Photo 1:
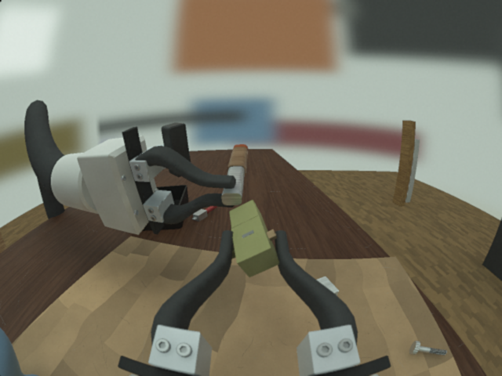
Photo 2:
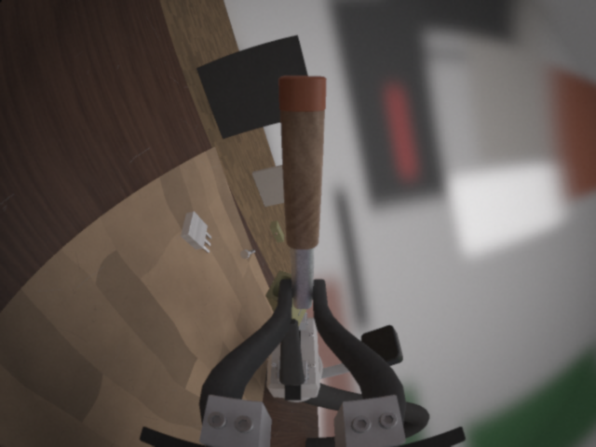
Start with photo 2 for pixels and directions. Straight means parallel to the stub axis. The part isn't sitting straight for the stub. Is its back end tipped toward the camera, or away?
Away
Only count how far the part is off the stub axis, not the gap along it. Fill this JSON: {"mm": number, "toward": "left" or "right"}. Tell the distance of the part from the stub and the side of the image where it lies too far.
{"mm": 10.1, "toward": "left"}
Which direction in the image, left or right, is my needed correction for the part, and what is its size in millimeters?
Right, 10.1 mm
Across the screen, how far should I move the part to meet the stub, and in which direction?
10.1 mm to the right
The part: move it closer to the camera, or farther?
Closer
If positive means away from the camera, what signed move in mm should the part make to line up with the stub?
-10.0 mm
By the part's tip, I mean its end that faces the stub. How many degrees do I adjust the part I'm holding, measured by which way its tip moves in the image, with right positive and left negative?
5°
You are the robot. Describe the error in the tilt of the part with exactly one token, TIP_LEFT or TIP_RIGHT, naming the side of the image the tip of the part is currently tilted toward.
TIP_LEFT
